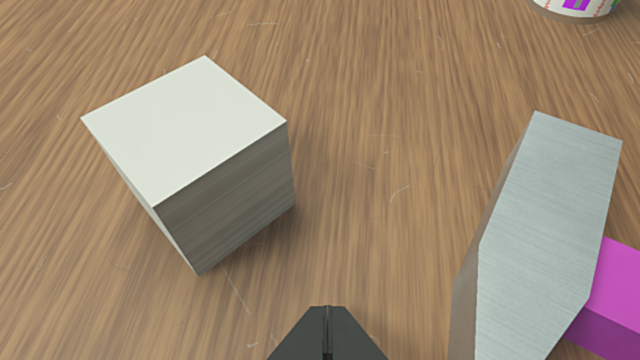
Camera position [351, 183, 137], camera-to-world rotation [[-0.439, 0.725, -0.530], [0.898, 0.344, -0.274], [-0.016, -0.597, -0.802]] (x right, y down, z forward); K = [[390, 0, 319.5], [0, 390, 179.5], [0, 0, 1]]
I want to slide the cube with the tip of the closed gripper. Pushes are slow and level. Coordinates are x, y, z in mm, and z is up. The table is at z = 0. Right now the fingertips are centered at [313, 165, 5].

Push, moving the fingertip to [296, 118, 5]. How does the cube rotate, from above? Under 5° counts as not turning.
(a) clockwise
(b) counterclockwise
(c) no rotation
c
